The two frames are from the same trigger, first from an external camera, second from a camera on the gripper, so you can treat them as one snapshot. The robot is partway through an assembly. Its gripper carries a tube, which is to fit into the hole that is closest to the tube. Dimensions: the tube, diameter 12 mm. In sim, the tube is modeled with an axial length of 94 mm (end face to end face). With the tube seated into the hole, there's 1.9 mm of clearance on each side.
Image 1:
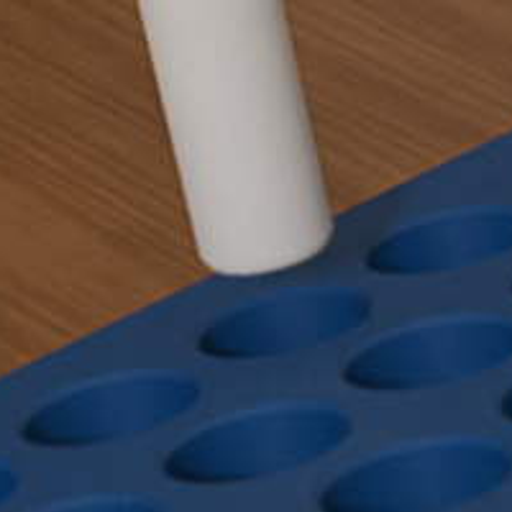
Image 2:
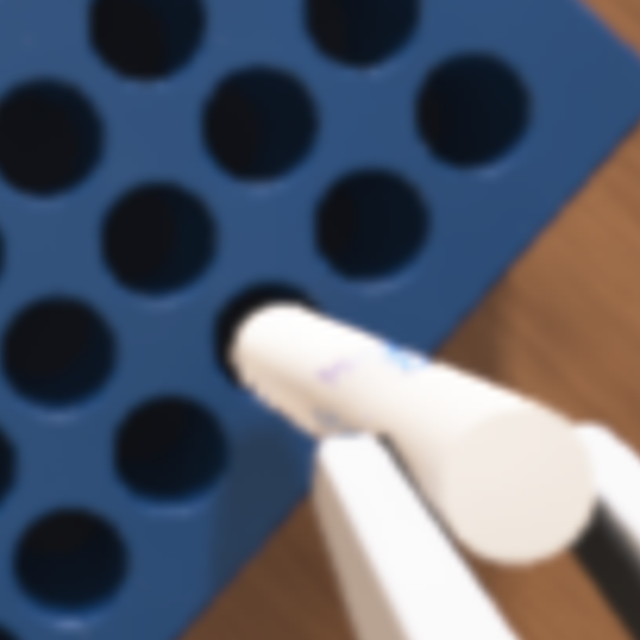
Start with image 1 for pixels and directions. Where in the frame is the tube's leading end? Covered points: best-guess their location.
[268, 250]
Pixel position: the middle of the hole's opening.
[283, 320]
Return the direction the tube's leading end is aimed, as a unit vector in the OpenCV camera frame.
[0.19, 0.86, 0.47]
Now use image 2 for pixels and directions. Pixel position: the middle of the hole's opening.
[271, 341]
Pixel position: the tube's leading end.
[280, 354]
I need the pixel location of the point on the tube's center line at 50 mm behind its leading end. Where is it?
[374, 405]
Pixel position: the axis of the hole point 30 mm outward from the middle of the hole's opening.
[318, 366]
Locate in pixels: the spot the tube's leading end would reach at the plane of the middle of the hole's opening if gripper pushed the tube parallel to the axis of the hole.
[271, 349]
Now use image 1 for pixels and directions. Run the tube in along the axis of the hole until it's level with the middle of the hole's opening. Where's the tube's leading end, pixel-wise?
[284, 316]
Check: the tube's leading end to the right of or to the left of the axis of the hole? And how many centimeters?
0.0 cm
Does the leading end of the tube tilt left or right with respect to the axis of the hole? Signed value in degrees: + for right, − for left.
0
